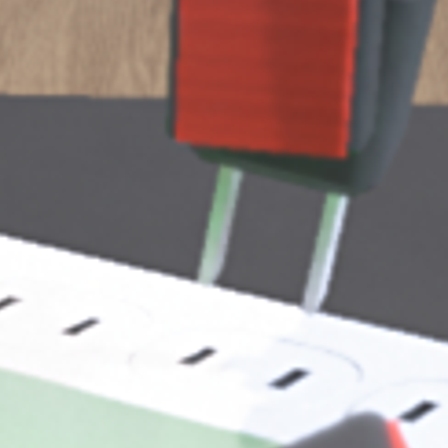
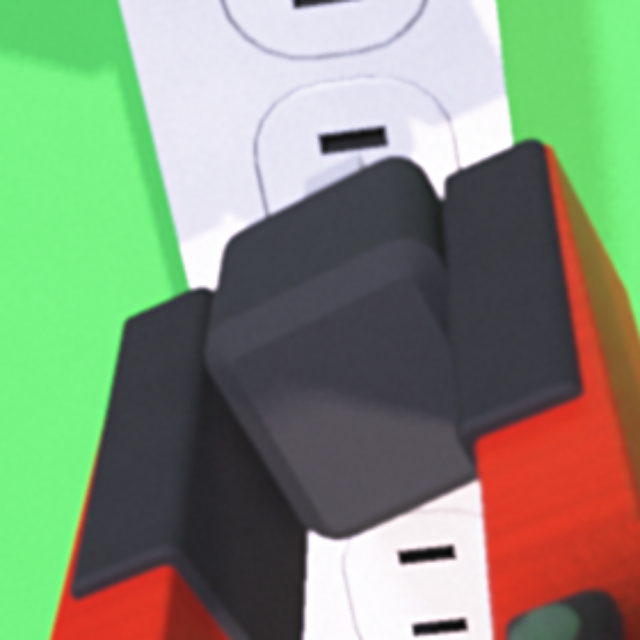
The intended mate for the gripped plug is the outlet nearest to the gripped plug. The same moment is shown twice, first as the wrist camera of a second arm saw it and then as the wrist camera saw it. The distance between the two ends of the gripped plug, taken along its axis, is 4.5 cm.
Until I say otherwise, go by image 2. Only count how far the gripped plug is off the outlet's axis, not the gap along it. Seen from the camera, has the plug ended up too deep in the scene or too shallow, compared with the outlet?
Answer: Too shallow
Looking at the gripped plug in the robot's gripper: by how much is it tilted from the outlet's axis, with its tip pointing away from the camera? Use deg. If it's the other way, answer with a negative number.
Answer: 11
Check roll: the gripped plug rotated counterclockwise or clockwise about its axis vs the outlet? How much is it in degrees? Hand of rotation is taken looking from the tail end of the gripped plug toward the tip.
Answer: Counterclockwise, 19 degrees
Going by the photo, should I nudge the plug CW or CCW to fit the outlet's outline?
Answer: Nudge it 19° CW.
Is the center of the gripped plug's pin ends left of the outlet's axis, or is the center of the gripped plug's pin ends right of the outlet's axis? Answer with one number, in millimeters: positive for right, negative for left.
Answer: 0
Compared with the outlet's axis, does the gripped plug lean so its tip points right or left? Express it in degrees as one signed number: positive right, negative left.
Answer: -1
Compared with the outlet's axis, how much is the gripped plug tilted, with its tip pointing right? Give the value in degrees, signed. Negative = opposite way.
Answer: -1
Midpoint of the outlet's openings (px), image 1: [244, 367]
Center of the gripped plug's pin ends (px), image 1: [260, 292]
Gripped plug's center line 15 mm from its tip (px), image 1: [285, 176]
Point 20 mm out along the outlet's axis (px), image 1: [252, 207]
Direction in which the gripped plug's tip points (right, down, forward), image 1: [-0.13, 0.77, 0.63]
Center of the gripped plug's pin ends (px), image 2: [363, 222]
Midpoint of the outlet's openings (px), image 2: [362, 190]
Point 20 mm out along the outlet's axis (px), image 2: [361, 290]
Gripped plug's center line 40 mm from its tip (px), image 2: [369, 383]
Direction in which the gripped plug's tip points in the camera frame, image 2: [-0.02, -0.41, 0.91]
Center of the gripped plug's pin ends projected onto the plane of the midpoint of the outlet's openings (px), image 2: [364, 174]
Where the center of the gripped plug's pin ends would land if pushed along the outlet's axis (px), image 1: [256, 372]
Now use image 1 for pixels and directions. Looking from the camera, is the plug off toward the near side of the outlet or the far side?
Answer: Near side
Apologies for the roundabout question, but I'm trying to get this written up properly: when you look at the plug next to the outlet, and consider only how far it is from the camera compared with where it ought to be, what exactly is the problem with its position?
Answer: It's too close to the camera
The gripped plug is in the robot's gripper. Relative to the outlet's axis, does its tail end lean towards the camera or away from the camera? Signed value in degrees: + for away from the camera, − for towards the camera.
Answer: -8
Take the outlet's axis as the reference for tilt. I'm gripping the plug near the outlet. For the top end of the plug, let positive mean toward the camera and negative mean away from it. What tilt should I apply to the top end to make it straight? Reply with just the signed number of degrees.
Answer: -8
